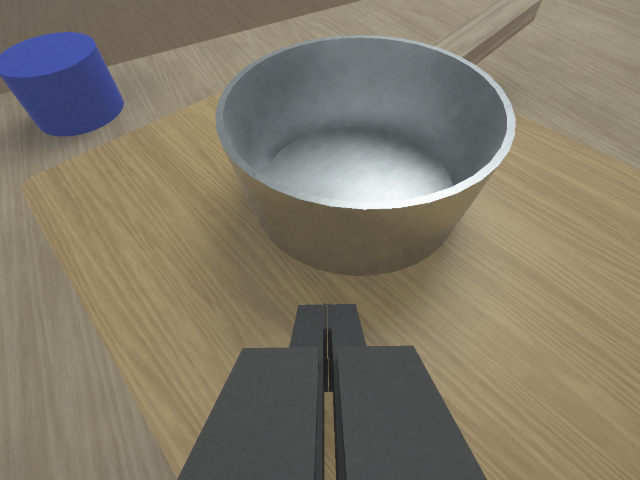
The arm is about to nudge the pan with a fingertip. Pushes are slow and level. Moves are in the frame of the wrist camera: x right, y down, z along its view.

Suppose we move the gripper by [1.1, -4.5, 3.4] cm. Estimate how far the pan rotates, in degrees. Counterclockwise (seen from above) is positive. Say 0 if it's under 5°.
0

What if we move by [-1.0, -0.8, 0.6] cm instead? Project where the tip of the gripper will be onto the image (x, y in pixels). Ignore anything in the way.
[301, 306]
